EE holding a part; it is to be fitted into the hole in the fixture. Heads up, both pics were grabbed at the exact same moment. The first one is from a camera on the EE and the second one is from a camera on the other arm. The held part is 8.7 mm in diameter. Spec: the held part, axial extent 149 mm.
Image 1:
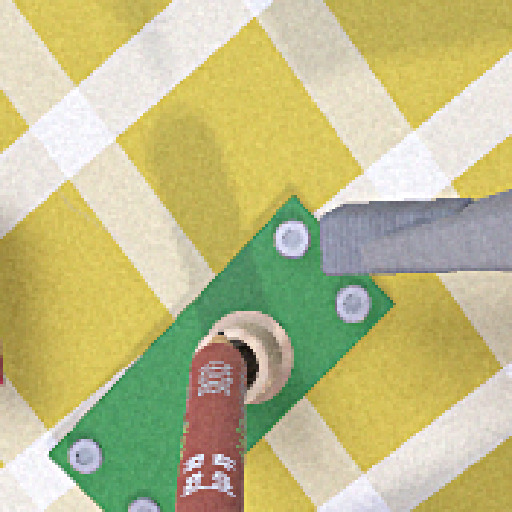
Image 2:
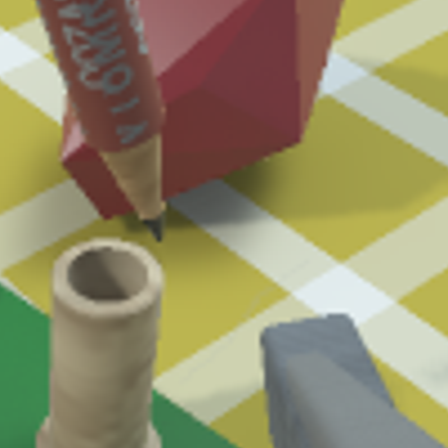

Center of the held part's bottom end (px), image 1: [220, 333]
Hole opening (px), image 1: [230, 367]
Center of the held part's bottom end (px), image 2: [159, 238]
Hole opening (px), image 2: [107, 274]
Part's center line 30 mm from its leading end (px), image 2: [92, 22]
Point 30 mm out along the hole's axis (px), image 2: [120, 43]
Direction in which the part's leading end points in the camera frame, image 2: [0.32, 0.57, 0.76]
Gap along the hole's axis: 0.004 m
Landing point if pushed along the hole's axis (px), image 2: [156, 267]
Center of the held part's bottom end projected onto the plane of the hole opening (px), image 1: [223, 332]
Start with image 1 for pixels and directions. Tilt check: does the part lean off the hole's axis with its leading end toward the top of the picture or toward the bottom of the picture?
Up
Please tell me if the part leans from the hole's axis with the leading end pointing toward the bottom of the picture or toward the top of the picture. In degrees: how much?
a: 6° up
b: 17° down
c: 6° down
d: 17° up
d
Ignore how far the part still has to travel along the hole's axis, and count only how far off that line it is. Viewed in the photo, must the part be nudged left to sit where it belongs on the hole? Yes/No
No
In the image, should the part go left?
No
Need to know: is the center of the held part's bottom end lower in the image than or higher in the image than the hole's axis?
Higher
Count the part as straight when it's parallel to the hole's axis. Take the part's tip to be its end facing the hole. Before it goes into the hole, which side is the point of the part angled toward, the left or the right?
It's angled toward the left.
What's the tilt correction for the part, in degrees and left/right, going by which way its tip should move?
4° right
